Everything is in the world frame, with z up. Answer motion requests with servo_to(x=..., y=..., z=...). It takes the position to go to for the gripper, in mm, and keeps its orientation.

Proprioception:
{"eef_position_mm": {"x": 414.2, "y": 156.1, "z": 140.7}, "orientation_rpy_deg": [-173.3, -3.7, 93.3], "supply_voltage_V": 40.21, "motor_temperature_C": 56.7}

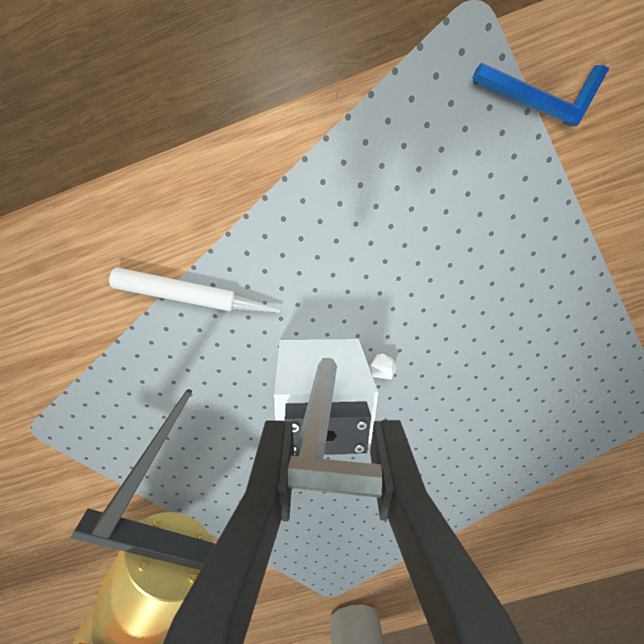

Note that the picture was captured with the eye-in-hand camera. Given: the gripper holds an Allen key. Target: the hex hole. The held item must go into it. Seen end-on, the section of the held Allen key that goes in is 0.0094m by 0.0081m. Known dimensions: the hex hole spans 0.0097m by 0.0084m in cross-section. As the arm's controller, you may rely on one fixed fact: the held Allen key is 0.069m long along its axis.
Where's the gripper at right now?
{"x": 414.2, "y": 156.1, "z": 140.7}
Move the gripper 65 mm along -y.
servo_to(x=414.2, y=91.1, z=140.7)
